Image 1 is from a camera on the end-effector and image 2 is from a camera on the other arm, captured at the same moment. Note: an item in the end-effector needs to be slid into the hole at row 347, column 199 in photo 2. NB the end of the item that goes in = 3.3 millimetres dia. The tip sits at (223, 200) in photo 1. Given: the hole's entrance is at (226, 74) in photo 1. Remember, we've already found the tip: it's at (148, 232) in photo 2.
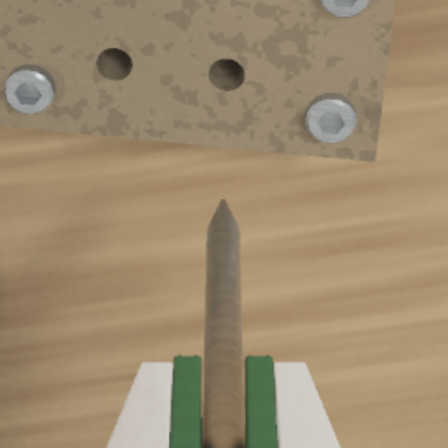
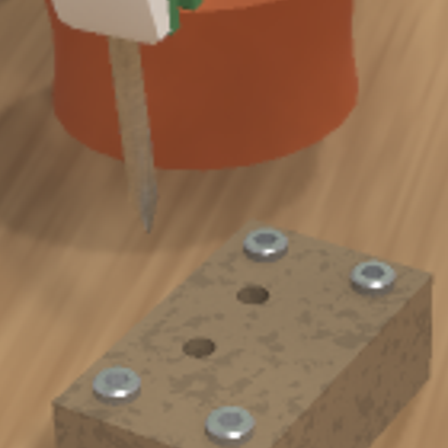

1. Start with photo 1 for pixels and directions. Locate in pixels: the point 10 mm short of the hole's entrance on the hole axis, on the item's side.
(219, 123)
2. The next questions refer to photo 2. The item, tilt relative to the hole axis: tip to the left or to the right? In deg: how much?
2.9 degrees right
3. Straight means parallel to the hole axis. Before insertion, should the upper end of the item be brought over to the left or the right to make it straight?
right
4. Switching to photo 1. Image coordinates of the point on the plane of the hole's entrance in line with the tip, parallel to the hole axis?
(233, 119)
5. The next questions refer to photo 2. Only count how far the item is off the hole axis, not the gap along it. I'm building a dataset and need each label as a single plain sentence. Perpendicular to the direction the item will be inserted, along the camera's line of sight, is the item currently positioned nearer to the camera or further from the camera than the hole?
It is positioned further from the camera.
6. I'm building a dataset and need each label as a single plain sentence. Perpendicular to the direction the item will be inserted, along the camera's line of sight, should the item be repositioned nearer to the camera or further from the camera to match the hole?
It should be repositioned nearer to the camera.
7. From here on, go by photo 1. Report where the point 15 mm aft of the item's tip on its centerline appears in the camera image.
(223, 304)
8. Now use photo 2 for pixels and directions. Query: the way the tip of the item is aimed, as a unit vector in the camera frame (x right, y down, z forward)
[0.09, 0.78, 0.62]
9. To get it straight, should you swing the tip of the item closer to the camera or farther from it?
closer
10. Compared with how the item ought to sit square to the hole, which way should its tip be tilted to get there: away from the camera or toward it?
Toward it
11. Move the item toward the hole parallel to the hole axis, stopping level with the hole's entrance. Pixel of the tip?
(155, 339)
